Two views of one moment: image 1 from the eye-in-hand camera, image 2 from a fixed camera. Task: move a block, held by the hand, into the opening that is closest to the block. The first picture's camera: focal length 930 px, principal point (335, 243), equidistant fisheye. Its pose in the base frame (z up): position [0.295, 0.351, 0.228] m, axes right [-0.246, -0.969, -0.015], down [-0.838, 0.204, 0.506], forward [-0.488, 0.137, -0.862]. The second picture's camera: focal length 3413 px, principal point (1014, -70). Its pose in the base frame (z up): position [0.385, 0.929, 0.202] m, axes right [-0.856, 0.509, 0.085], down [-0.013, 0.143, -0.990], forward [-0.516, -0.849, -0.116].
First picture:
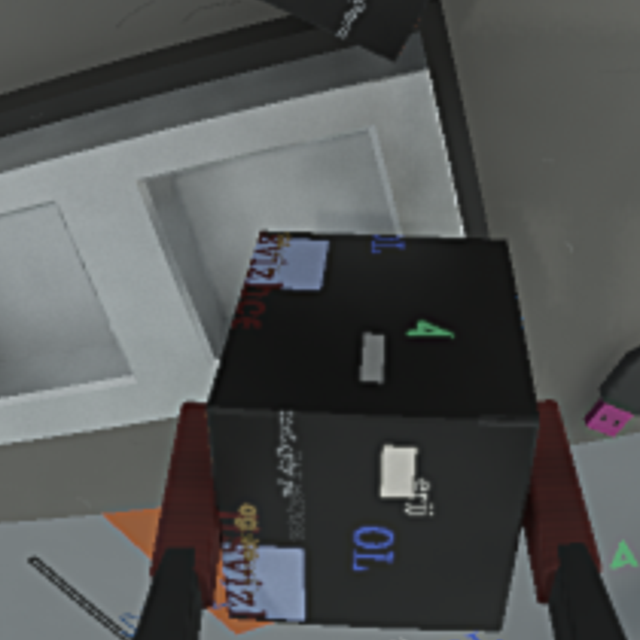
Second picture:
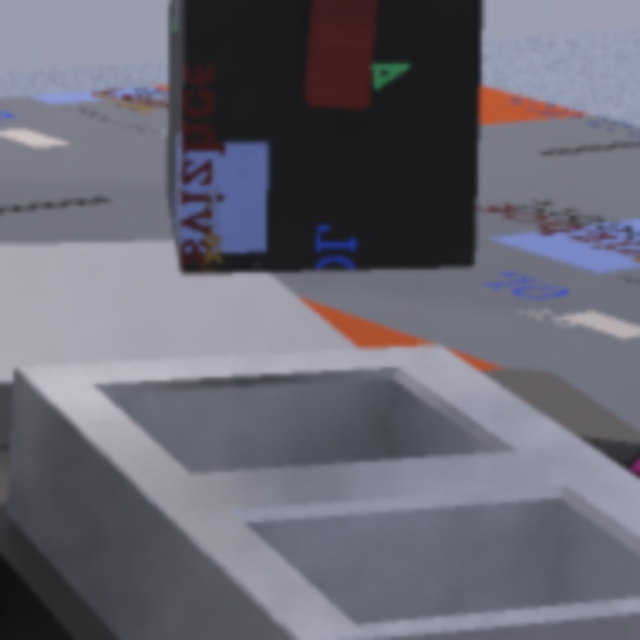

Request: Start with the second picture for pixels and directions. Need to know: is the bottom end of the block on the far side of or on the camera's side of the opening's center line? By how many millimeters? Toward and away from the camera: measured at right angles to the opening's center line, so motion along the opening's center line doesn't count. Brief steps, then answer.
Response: The second picture: leading end at (316, 232), opening at (301, 416)
The first picture: leading end at (380, 336), opening at (285, 257)
Let g be the gap along the axis, d the offset away from the second picture's camera, and s the offset to the right in the second picture
s ≈ 0.7 mm
In the second picture it looks 31.8 mm out along the axis: 0.96 g + 0.27 d = 31.8
In the first picture it looks 21.6 mm across the axis (right is positive): 1.0 d + 0.03 s = 21.6
Solving: g = 27.1 mm, d = 21.6 mm
=> far side, 21.6 mm
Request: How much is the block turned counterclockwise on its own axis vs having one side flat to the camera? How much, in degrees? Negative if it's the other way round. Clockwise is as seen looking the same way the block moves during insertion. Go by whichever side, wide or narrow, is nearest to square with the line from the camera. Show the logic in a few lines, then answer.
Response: Across its leading end, its midline runs from (177, 235) to (453, 229)
Square to the camera, that would run from (177, 231) to (454, 232)
So it's rolled about 5° counterclockwise
=> 5
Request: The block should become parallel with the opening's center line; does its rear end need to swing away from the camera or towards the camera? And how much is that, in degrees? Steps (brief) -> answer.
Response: If it were straight, the block would be seen about 78° from end-on
It's seen about 74° from end-on
Its rear end leans 78 - 74 = 4° towards the camera, so its leading end points away from the camera
=> away, 4 degrees
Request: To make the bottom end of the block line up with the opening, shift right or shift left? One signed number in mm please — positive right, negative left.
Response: -0.7
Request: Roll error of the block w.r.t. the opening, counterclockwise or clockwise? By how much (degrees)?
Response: clockwise, 14 degrees
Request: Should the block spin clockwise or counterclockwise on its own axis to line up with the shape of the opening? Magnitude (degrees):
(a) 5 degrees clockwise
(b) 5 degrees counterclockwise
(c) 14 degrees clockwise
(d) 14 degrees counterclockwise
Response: d
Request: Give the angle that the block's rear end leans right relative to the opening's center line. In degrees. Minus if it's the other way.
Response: -2
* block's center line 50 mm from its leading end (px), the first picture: (370, 503)
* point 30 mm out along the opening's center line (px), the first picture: (276, 333)
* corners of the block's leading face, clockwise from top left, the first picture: (264, 232), (503, 240), (482, 428), (272, 419)
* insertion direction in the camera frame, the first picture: [0.02, -0.51, 0.86]
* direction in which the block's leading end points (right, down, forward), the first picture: [0.07, -0.47, 0.88]
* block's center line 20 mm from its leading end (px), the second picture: (319, 120)
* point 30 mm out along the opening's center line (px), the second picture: (312, 242)
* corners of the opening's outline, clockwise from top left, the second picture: (104, 386), (393, 369), (504, 448), (197, 470)
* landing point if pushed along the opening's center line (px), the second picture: (307, 383)
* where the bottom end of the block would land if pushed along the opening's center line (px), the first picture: (377, 268)
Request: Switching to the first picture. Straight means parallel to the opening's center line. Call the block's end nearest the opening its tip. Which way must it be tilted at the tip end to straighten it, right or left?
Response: left
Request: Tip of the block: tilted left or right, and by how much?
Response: Right by 3°
